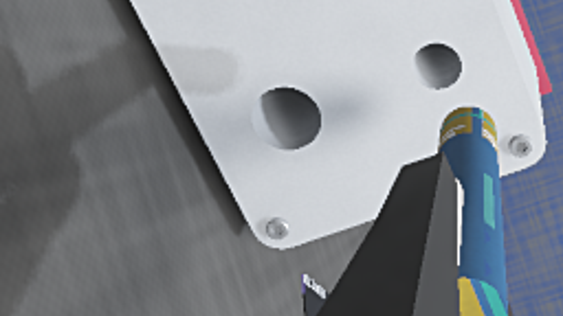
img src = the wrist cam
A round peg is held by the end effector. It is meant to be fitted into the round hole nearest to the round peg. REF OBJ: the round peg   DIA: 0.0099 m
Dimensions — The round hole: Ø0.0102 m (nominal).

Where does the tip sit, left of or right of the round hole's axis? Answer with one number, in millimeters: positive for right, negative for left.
7.1
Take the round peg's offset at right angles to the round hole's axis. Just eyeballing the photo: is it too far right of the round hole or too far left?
It's too far right.
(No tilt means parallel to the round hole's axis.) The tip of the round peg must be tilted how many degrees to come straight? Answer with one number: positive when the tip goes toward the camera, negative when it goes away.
+6°
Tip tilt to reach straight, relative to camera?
6° toward the camera.
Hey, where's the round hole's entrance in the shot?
(437, 66)
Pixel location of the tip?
(468, 133)
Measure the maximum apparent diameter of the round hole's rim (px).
50 px
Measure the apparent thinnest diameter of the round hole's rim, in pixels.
46 px
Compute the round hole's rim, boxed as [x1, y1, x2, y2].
[411, 43, 461, 89]
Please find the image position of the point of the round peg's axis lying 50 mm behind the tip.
(464, 264)
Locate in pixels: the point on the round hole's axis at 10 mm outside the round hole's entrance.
(434, 84)
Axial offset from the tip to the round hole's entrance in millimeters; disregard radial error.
29.0 mm
